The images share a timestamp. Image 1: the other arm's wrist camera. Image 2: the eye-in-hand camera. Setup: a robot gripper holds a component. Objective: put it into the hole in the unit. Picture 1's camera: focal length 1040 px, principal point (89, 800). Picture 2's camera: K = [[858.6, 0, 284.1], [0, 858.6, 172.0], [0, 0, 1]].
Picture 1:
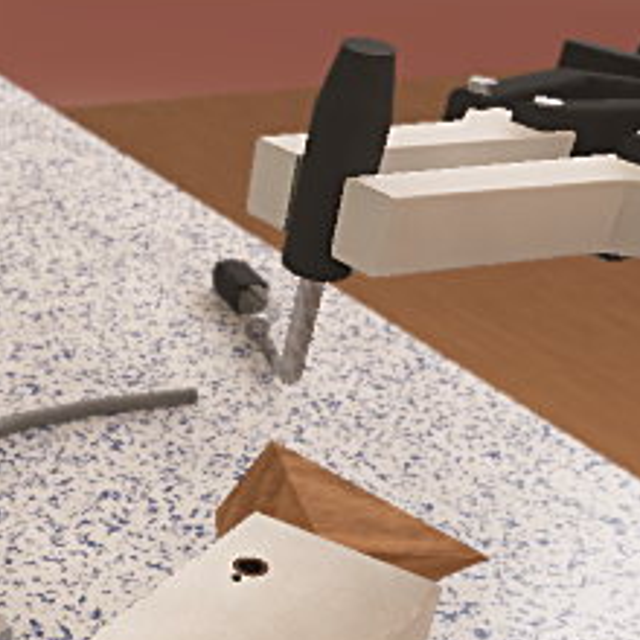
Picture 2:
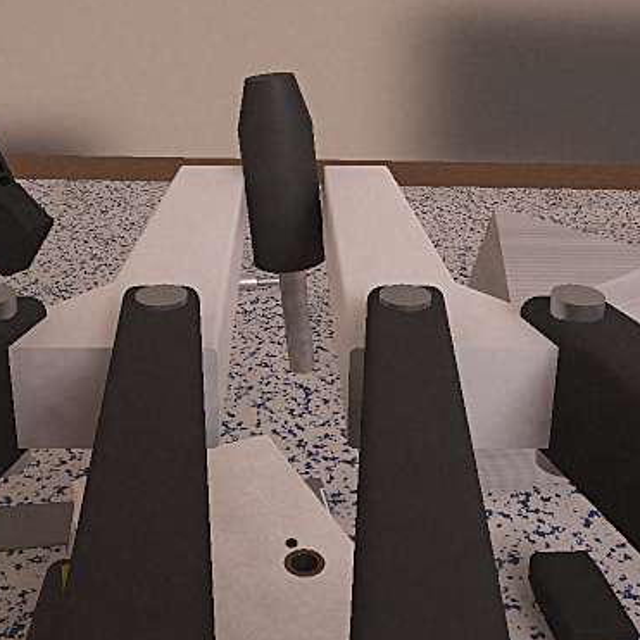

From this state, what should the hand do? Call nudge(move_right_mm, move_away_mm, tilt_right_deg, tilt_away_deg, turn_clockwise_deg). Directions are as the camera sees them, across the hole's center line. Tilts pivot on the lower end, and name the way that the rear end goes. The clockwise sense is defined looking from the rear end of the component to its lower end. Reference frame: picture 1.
nudge(-1.3, -0.4, -4, 5, 0)
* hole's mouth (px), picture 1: (250, 566)
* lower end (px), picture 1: (288, 379)
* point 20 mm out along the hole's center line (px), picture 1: (266, 466)
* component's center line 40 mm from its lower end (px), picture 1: (357, 94)
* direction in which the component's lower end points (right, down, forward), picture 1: [-0.08, 0.62, 0.78]
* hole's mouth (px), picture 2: (304, 562)
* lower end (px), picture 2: (302, 370)
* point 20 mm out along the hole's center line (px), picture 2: (305, 454)
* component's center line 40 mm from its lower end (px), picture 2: (273, 113)
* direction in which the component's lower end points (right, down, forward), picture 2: [0.11, 0.96, 0.24]
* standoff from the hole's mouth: 35.2 mm
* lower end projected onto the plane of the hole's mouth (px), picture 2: (301, 568)
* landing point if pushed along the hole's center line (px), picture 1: (257, 566)
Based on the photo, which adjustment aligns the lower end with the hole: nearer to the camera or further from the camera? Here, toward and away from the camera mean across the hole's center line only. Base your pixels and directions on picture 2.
further
